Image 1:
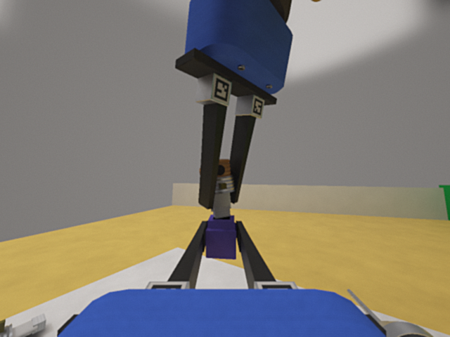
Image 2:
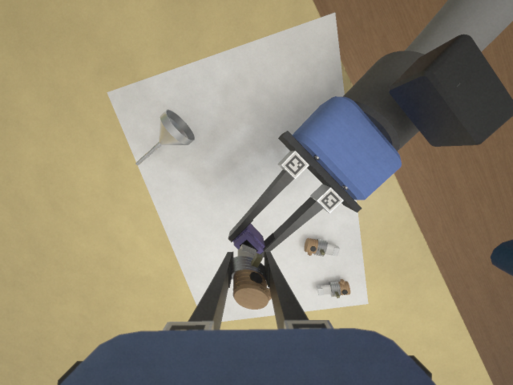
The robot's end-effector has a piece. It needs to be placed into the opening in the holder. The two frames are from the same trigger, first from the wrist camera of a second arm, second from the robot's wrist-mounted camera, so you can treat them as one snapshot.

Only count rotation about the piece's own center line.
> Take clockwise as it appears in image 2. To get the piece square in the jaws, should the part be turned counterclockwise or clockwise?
Counterclockwise
